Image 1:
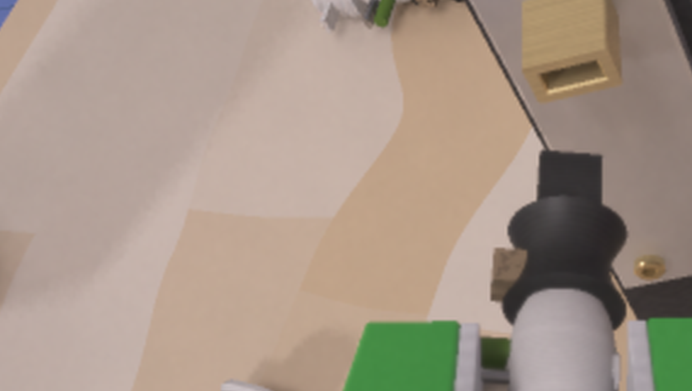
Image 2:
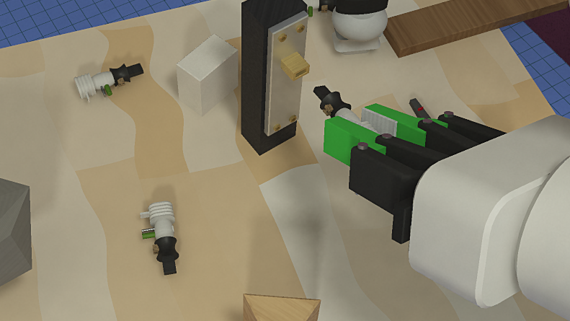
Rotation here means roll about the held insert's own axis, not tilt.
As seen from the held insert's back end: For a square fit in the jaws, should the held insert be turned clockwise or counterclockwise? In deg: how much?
4.7 degrees counterclockwise
